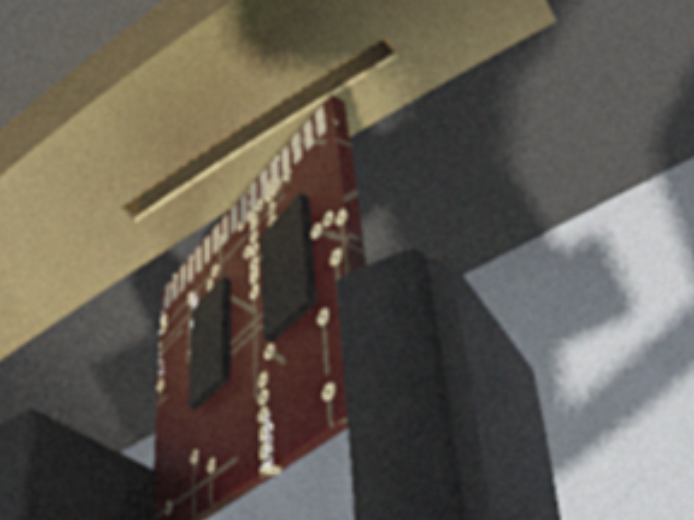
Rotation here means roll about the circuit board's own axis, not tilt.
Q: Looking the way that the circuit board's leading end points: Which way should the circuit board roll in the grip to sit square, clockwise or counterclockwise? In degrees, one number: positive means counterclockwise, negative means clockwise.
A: -23

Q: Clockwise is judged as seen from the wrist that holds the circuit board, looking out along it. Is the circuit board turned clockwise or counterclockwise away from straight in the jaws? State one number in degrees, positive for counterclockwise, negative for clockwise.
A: +23
